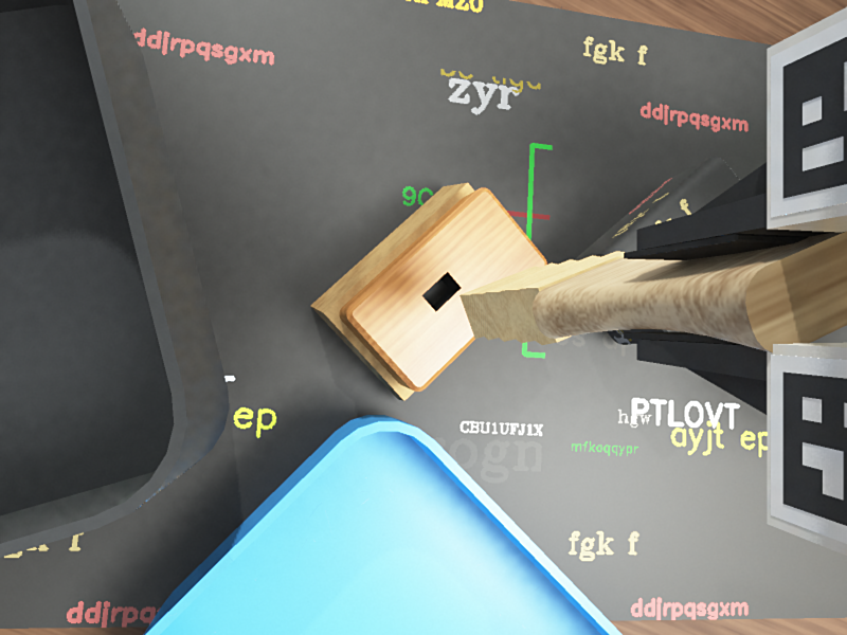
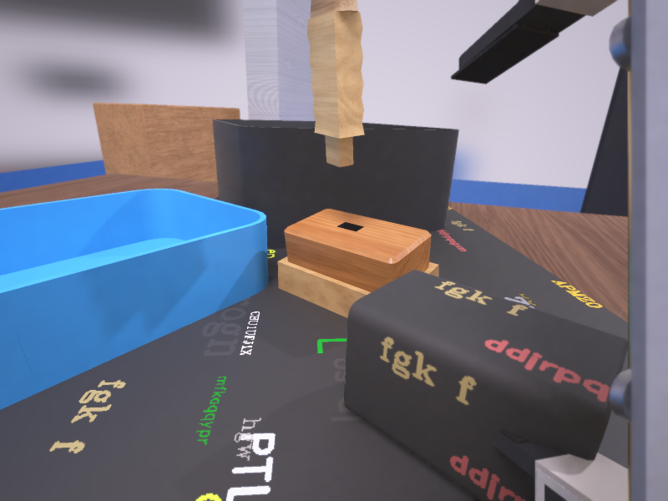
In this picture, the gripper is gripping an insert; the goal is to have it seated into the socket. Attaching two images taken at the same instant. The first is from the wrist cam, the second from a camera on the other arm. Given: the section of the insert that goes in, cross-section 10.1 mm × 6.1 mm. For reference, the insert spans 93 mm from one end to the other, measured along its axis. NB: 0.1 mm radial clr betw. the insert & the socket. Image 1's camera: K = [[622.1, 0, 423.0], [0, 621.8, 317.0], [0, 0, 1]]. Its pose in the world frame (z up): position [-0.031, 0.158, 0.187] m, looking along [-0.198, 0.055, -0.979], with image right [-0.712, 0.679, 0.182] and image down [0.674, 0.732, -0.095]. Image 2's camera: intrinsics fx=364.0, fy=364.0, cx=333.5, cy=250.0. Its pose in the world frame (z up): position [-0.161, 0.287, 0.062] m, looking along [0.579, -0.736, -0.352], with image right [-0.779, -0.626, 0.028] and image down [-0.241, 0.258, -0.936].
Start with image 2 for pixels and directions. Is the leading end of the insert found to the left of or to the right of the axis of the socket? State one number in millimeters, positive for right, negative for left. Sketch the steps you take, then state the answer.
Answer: Tip at [339, 163], socket at [350, 226]
Gap along the axis ≈ 27.7 mm
Pushed straight in, it lands at [342, 230]
Its miss has a component of 7.8 px left
Scale that way ≈ 2.37 px/mm
Offset = 7.8 / 2.37 = 3.3 mm
=> -3.3
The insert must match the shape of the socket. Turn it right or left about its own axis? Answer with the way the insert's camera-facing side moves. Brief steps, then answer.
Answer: Across its tip, its midline runs from [333, 165] to [346, 162]
Matched to the socket, that would run from [335, 165] to [344, 162]
So it's rolled about 22° left
=> Right
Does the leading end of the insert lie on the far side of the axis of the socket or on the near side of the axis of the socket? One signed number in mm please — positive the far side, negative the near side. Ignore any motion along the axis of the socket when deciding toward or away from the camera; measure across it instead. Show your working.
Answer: Image 2: tip at [339, 163], socket at [350, 226]
Image 1: tip at [486, 303], socket at [441, 291]
Let g be the gap along the axis, d the offset away from image 2's camera, and s the offset to the right in image 2
s ≈ -3.3 mm
In image 2 it looks 24.3 mm out along the axis: 0.92 g + 0.39 d = 24.3
In image 1 it looks 10.4 mm out along the axis: 0.3 g - 0.91 d + 0.29 s = 10.4
Solving: g = 27.8 mm, d = -3.3 mm
=> -3.3
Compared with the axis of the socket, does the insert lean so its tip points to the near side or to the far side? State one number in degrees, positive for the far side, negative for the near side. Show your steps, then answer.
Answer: Tip at [339, 163]
50 mm back along its center line: [332, 9]
If it were straight, that would be at [332, 9]
The difference has a component of 0.0 px to the far side
At about 0.46 px/mm, that's 0.0 / 0.46 = 0.0 mm
Its tail end leans asin(0.0 / 50) = 0° that way
=> 0
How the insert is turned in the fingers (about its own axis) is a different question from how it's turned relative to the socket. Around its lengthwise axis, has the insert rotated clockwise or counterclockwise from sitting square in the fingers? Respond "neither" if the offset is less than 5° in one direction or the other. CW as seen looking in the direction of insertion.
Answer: Counterclockwise
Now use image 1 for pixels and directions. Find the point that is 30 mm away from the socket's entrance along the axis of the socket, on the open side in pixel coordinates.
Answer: [479, 286]
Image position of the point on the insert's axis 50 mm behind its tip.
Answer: [598, 296]
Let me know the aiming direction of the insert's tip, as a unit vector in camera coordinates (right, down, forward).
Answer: [-0.27, 0.00, 0.96]
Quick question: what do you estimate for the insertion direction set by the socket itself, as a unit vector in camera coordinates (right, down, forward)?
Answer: [-0.27, 0.00, 0.96]
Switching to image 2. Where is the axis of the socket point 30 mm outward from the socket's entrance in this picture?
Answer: [348, 155]
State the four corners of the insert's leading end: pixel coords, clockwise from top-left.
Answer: [327, 162], [339, 160], [352, 164], [339, 167]
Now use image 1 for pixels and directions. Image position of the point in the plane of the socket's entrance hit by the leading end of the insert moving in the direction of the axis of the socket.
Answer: [451, 305]
